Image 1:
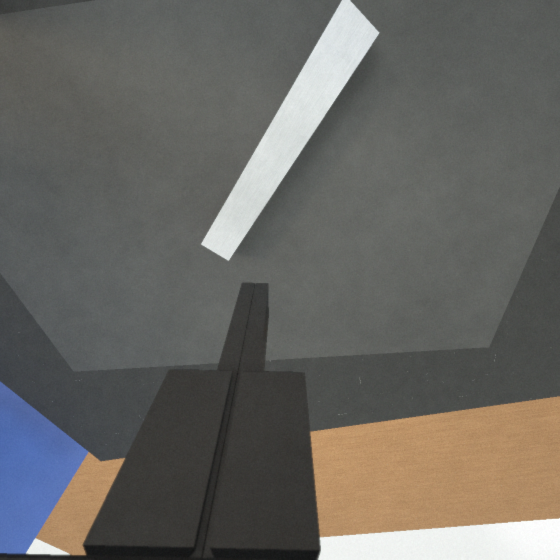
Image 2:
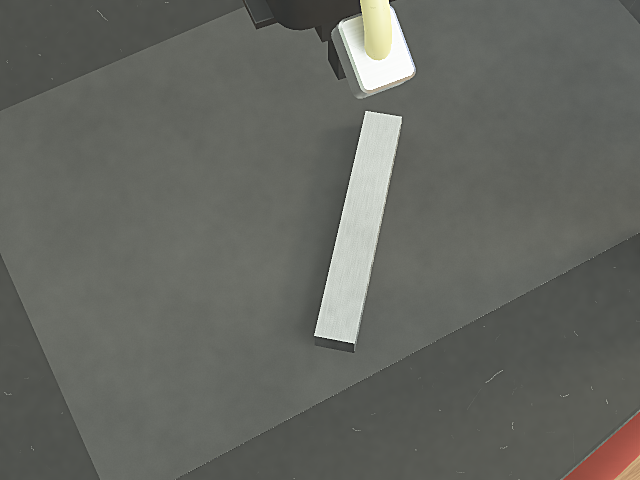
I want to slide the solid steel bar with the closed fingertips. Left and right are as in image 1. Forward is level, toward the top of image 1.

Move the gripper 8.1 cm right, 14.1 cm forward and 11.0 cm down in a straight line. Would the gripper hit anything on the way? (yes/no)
no
